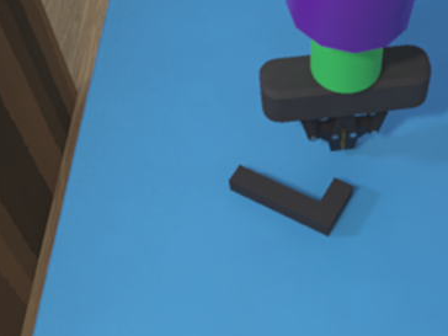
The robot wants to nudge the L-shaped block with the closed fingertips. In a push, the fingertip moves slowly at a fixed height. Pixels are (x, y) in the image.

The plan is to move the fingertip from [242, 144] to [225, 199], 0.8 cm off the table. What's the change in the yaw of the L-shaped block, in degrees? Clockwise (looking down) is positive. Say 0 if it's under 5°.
-28

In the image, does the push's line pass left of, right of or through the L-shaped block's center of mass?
Left of it

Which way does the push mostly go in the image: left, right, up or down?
down
